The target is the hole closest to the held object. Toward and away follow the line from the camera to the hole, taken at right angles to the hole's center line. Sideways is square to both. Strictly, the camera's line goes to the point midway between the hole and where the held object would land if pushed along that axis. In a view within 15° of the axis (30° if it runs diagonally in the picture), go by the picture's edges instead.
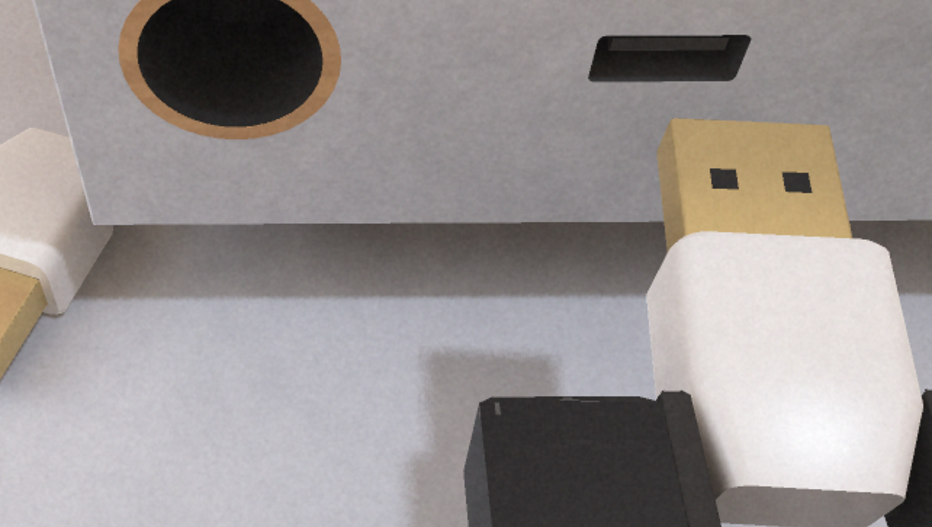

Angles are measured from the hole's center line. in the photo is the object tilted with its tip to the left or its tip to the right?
right
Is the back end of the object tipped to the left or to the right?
left
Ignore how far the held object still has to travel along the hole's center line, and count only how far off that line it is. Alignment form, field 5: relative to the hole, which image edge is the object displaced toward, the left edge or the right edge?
Right edge
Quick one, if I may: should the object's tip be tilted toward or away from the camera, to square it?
Away
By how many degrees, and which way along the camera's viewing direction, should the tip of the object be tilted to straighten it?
4° away from the camera
